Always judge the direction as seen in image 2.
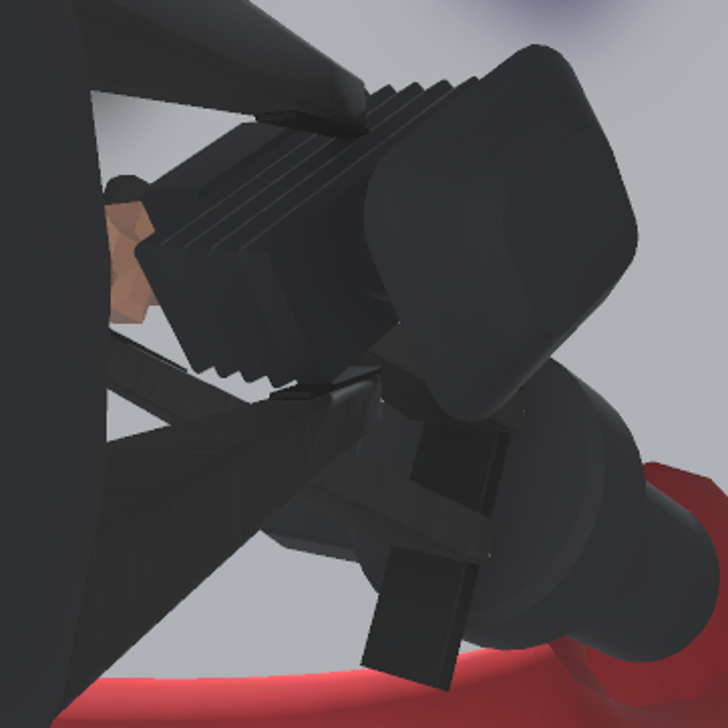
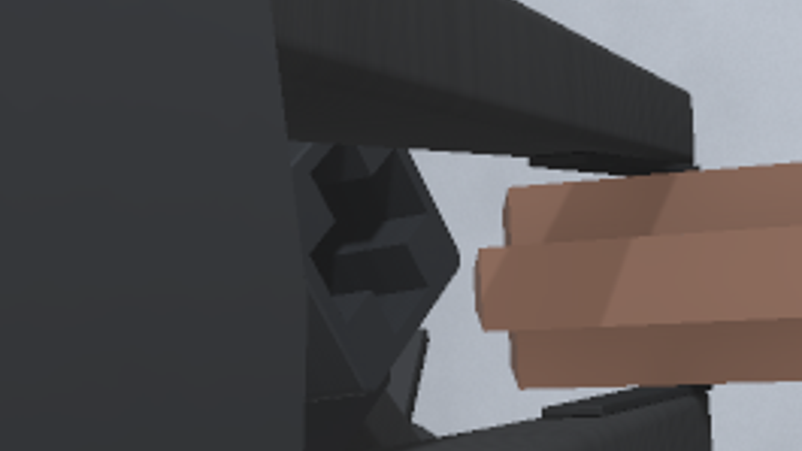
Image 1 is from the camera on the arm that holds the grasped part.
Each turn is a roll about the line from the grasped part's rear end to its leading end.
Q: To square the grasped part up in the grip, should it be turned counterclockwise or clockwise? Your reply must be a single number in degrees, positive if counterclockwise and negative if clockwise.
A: 29
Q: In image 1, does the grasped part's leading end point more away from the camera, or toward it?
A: Away
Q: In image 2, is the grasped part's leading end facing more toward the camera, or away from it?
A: Toward
